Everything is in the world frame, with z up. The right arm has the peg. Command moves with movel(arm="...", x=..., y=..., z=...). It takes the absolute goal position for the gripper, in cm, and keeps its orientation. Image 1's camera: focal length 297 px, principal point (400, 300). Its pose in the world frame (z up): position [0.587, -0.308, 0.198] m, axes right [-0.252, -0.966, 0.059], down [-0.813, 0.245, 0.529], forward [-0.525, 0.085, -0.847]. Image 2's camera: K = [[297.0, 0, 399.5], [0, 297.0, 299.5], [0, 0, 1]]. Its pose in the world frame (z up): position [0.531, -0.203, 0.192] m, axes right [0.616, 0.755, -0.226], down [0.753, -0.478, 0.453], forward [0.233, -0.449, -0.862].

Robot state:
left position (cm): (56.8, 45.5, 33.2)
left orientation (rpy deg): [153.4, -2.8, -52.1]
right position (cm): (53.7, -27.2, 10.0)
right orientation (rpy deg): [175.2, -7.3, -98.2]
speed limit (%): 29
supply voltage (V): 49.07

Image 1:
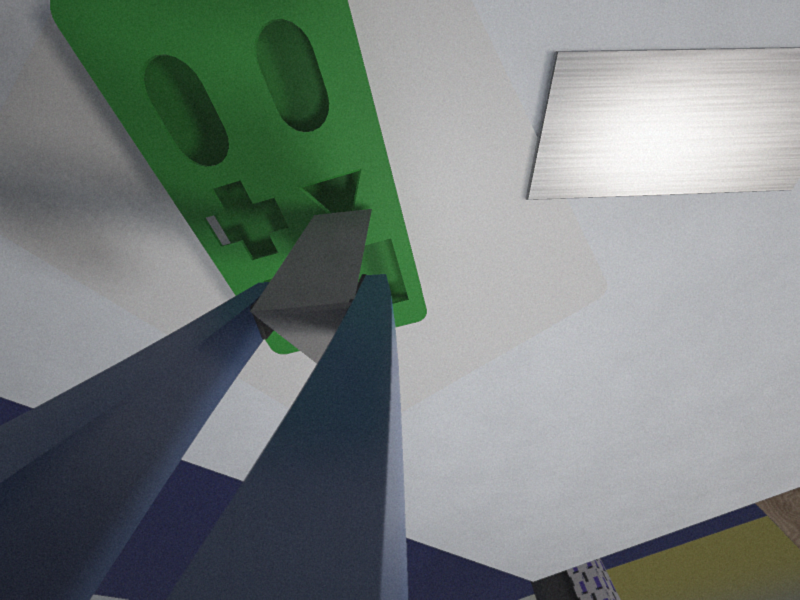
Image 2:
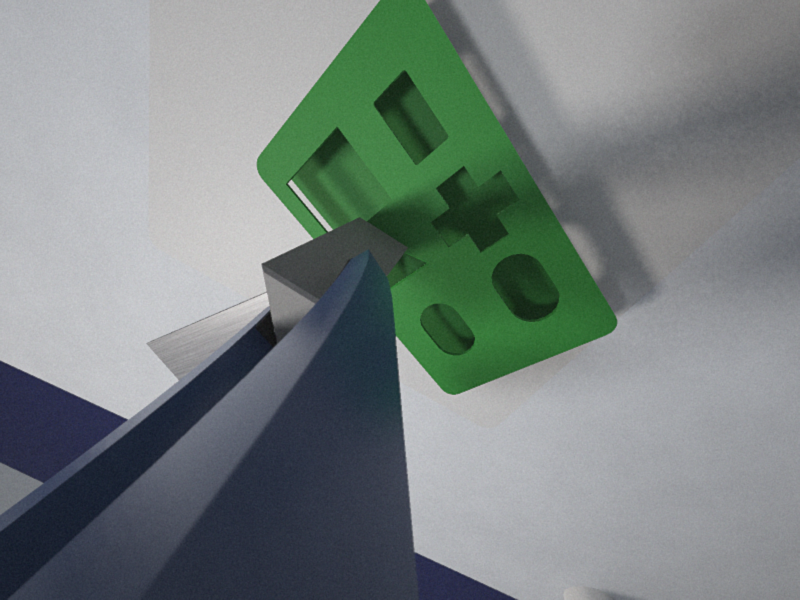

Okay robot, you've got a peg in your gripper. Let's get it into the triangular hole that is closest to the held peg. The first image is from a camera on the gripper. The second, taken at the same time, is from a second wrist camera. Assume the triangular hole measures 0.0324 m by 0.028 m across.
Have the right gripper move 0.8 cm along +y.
movel(arm="right", x=53.7, y=-26.4, z=10.0)
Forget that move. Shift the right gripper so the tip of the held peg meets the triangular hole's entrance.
movel(arm="right", x=55.4, y=-27.2, z=9.7)
